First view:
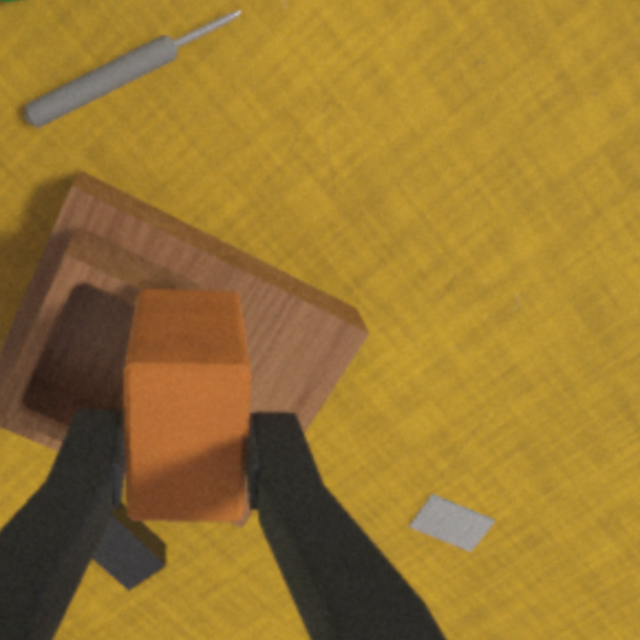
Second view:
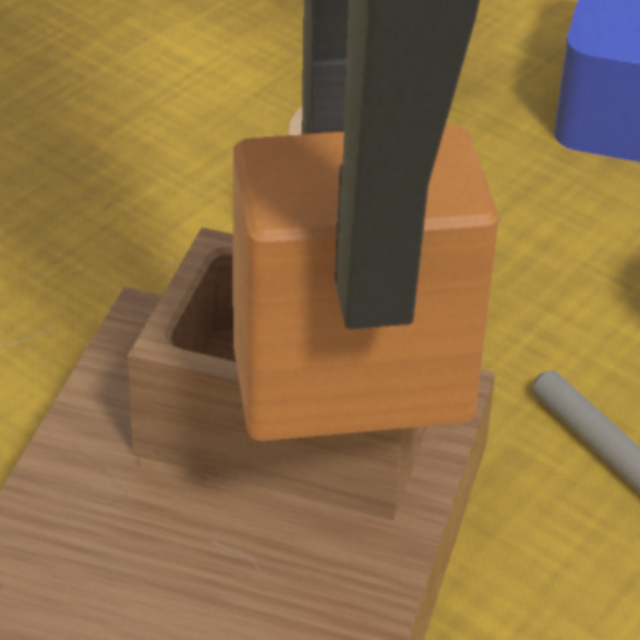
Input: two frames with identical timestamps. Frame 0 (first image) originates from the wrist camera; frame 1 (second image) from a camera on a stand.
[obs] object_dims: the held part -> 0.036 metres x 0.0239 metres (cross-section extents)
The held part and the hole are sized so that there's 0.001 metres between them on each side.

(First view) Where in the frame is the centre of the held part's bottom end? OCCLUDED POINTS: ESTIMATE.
(187, 359)
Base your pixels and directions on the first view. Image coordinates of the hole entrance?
(94, 367)
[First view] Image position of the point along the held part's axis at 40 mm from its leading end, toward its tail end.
(186, 444)
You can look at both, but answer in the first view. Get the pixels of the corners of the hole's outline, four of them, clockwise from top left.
(75, 280), (174, 326), (110, 446), (17, 407)
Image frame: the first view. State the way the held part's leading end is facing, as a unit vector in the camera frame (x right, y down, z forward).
[-0.02, -0.46, 0.89]
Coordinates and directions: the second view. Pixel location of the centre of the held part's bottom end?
(352, 382)
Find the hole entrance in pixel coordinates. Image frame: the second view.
(295, 316)
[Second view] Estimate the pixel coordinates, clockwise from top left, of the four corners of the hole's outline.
(217, 246), (421, 292), (381, 392), (164, 341)
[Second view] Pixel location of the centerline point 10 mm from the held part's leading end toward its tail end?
(354, 336)
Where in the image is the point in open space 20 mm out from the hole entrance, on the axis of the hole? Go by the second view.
(298, 226)
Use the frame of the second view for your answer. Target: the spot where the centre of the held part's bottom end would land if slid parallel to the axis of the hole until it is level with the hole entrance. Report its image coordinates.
(350, 410)
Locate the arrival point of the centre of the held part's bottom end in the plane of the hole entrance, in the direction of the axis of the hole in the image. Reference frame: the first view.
(187, 348)
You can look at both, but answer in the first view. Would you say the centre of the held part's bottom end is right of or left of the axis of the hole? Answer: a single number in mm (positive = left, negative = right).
-22.4
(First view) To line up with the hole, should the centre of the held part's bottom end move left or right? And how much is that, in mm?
left, 22.4 mm
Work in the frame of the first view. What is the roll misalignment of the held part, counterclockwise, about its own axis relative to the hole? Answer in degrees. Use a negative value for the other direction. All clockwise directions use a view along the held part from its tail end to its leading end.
26
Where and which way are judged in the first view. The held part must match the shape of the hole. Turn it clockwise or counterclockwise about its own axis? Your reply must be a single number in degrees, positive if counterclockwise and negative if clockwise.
-26
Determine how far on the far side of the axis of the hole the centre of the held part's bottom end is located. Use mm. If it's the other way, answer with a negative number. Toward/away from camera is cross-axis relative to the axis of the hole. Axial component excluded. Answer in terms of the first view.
-8.9
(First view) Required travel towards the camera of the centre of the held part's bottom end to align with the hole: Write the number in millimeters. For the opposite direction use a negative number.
-8.9
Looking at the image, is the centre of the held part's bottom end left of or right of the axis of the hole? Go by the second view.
right
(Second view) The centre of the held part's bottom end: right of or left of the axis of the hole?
right
